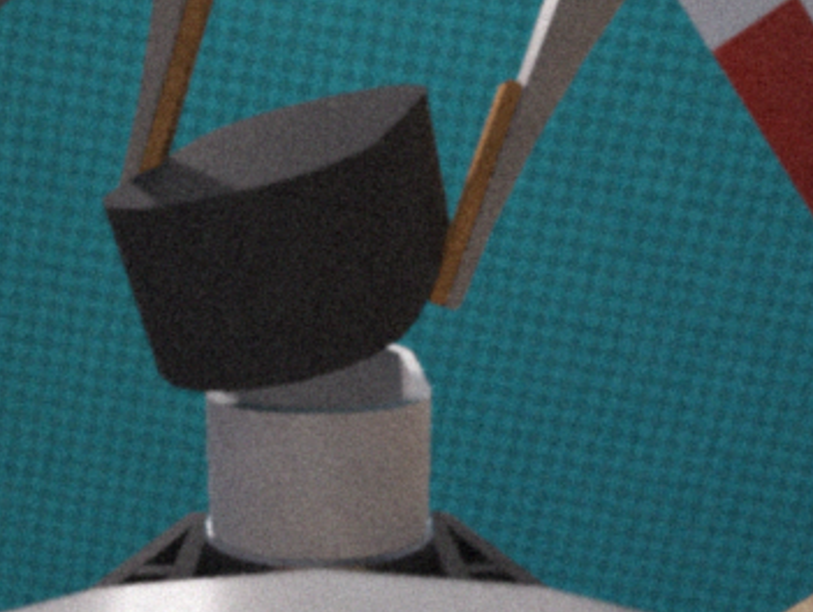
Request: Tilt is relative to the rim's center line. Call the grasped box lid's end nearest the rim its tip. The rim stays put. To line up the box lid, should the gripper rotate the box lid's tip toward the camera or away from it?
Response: Rotate the tip 11° toward the camera.
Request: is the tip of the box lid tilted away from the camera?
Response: yes
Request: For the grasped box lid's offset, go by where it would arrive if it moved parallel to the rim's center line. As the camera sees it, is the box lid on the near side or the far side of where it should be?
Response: the near side
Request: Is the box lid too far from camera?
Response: No
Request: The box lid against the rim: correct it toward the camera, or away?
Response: away
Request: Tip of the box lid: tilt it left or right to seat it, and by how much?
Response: Left by 13°
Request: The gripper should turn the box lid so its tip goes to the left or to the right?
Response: So the tip goes to the left.
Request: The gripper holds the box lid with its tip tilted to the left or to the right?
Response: The tip is tilted to the right.
